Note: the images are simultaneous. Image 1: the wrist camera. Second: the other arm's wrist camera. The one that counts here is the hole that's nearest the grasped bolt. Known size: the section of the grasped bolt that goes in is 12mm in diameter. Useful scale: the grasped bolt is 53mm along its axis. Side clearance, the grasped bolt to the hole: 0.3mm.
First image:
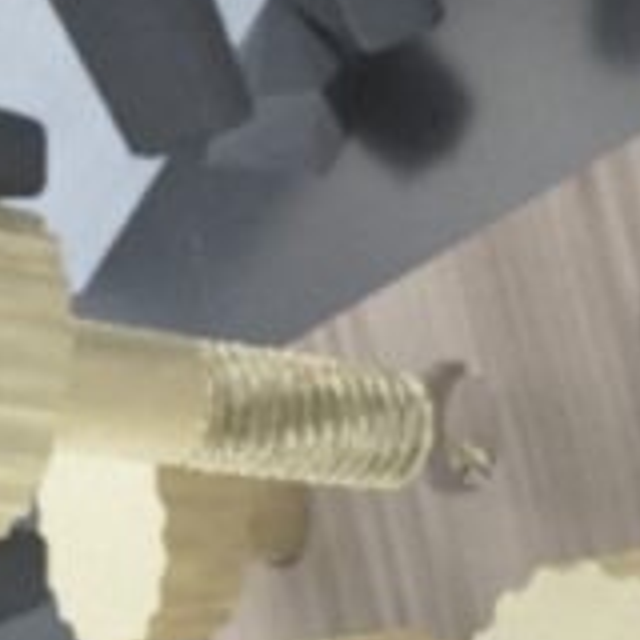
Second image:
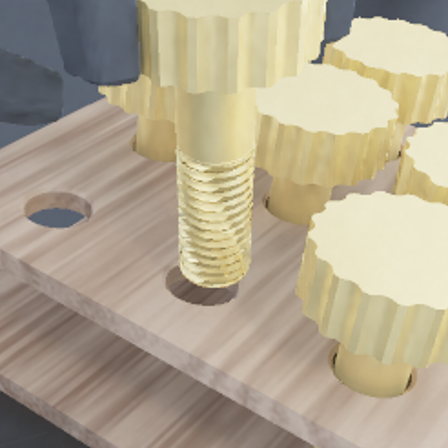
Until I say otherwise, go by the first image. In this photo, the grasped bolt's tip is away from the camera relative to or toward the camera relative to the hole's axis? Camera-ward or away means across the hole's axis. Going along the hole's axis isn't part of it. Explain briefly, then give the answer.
The first image: tip at (398, 431), hole at (452, 429)
The second image: tip at (214, 265), hole at (202, 279)
Let g be the gap along the axis, d the offset away from the first image's camera, and s the offset downward in the first image
s ≈ -0.3 mm
In the first image it looks 5.3 mm out along the axis: 0.75 g + 0.66 d = 5.3
In the second image it looks 2.7 mm out along the axis: 0.8 g - 0.41 d + 0.44 s = 2.7
Solving: g = 4.8 mm, d = 2.5 mm
=> Away
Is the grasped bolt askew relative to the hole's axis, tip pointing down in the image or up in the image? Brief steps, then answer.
Tip at (398, 431)
30 mm back along its center line: (131, 394)
If it were straight, that would be at (134, 450)
The difference has a component of 55.8 px up in the image
At about 11.29 px/mm, that's 55.8 / 11.29 = 4.9 mm
Its tail end leans asin(4.9 / 30) = 9° that way, so its tip points down in the image
=> Down
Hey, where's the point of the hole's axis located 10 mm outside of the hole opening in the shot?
(373, 436)
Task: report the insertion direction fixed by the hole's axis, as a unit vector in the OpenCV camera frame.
[0.83, 0.00, 0.56]
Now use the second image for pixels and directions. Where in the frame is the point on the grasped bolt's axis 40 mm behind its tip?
(216, 54)
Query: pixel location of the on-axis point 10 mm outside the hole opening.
(209, 232)
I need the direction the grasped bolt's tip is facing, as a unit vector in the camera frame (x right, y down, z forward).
[0.01, 0.72, 0.70]
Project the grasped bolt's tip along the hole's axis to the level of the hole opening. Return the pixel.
(211, 287)
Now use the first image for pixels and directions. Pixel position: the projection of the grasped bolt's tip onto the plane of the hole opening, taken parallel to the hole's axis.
(435, 428)
